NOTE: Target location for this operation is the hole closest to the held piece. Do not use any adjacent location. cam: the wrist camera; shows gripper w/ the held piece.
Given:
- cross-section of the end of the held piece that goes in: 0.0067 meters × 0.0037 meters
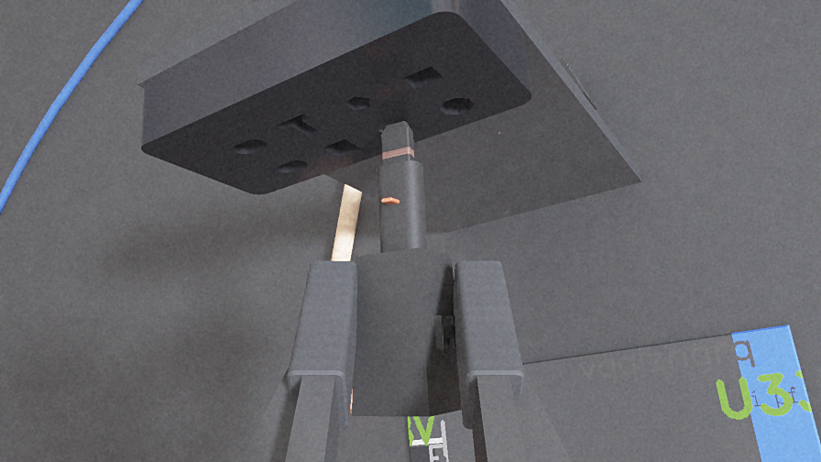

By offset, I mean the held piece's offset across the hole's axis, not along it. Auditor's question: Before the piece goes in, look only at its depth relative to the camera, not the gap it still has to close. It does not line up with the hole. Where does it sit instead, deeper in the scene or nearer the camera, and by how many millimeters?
Nearer the camera, 2.8 mm
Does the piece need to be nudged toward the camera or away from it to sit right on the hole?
Away from it
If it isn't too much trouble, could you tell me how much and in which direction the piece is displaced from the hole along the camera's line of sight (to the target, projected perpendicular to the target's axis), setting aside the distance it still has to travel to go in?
2.8 mm toward the camera
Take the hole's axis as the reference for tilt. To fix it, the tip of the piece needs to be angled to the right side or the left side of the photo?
It needs to be angled to the left side.
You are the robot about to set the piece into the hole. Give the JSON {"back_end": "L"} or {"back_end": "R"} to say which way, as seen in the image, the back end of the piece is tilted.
{"back_end": "L"}
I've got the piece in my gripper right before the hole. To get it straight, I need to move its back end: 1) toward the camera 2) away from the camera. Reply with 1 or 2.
1
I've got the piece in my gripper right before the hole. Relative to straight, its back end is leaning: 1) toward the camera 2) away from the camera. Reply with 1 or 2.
2
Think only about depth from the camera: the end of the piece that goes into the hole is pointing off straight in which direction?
Toward the camera
